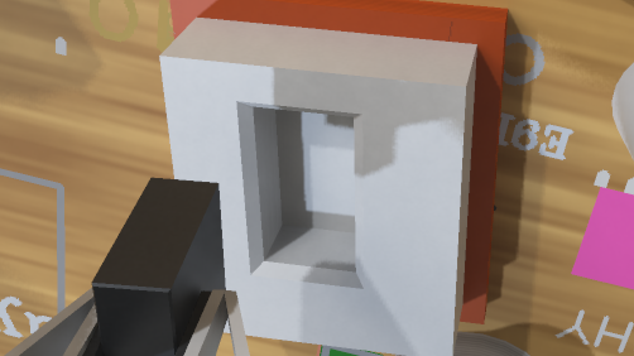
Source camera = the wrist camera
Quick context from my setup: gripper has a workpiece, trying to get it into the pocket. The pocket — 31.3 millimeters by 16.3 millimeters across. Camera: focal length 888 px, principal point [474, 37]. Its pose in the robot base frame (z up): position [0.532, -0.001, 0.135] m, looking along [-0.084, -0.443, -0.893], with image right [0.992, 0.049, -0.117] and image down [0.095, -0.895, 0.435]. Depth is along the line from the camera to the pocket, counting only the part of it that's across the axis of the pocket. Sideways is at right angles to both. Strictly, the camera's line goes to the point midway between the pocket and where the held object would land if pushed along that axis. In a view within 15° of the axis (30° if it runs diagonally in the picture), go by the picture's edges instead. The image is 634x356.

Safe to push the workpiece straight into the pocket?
No. Tilt the workpiece's tail end 6° to the left, pivoting on its leading end. Turn it 2° anticlockwise, as seen from its tail end. Shift the workpiece 0.0112 m to the right. Then push it straight in.
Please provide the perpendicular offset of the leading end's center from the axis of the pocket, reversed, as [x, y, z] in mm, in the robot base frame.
[9.7, -5.8, 0.0]
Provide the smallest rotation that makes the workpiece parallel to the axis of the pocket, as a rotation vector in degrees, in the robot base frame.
[-2, -6, 0]
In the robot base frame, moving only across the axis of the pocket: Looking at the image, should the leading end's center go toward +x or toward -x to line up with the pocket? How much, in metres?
+x, 0.0097 m
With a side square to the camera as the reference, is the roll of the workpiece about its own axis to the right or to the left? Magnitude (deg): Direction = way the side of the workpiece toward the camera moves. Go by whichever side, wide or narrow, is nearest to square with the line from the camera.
left, 22°
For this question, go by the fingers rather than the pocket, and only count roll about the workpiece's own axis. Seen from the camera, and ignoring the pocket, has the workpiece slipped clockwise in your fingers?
Yes
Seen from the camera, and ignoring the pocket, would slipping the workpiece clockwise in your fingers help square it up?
No
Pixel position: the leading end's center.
[191, 247]
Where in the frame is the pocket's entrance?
[303, 199]
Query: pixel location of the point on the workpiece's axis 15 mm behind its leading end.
[155, 328]
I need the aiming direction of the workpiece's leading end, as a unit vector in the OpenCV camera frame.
[0.02, -0.47, 0.88]
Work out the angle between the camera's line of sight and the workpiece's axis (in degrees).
45°
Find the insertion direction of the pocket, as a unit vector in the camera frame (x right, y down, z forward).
[0.12, -0.43, 0.89]
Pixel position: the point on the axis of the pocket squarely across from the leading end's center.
[260, 287]
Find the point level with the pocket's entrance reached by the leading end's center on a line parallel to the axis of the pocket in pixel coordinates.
[243, 163]
